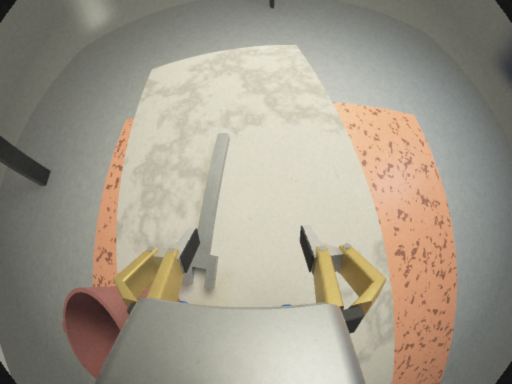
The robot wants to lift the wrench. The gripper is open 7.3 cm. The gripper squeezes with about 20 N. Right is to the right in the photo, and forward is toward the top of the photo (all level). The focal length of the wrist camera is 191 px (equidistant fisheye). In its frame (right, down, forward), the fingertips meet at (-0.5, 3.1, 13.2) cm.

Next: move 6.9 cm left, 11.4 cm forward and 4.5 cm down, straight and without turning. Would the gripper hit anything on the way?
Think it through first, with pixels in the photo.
Path of the gripper's tip: (248, 235) to (195, 142)
Height above the table: 6.6 cm to 2.1 cm
Nothing is in the way.
Answer: No
